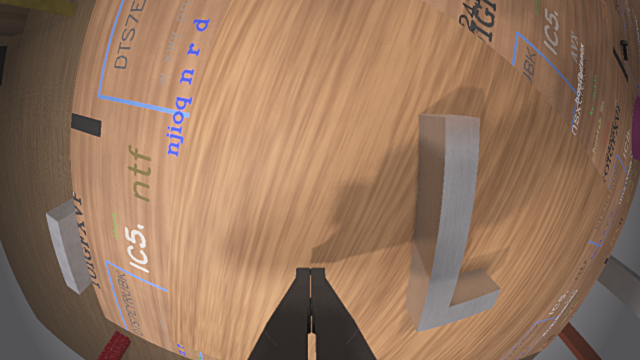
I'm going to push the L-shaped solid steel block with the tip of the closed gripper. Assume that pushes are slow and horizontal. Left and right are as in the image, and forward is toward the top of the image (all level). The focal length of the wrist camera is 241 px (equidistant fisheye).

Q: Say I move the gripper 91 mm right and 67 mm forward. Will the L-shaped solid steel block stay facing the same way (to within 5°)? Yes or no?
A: No
